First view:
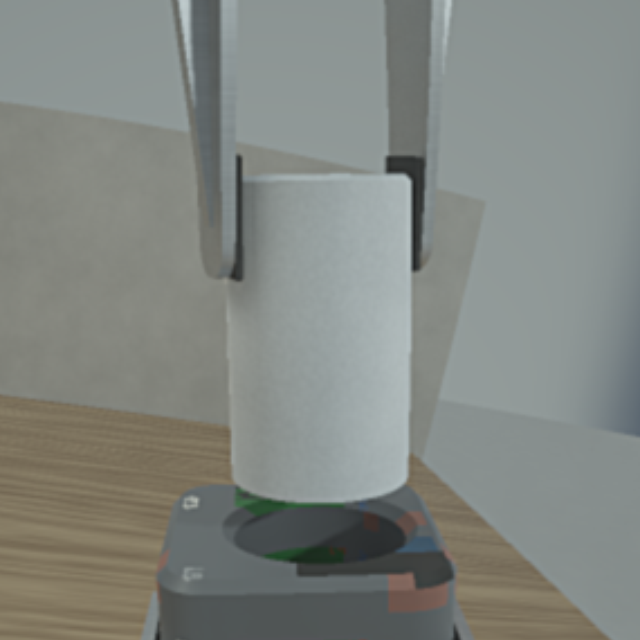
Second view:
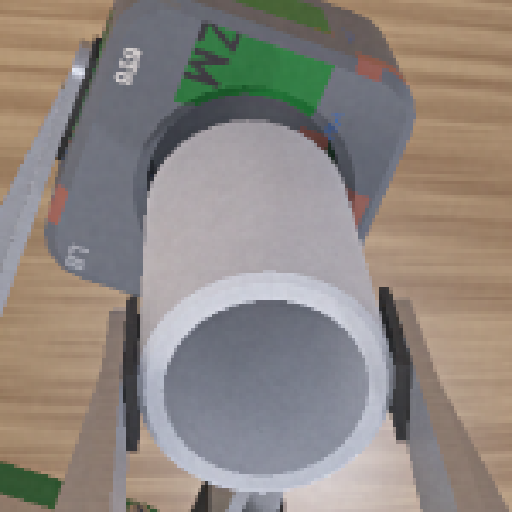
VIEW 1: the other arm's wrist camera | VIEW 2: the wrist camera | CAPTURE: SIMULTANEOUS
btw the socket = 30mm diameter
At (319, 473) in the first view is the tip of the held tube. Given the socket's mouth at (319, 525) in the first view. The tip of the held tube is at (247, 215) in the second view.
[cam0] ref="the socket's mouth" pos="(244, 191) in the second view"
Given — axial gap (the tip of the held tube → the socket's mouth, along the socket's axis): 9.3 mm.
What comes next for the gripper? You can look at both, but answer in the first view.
It's lined up and straight, so guide it straight in.
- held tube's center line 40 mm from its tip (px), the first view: (318, 234)
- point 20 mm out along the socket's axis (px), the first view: (319, 412)
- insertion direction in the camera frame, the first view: [0.02, 0.94, 0.33]
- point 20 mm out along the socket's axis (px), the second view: (250, 247)
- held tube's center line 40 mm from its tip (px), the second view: (262, 350)
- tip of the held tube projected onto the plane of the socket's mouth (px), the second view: (244, 191)
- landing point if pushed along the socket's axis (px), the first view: (319, 524)
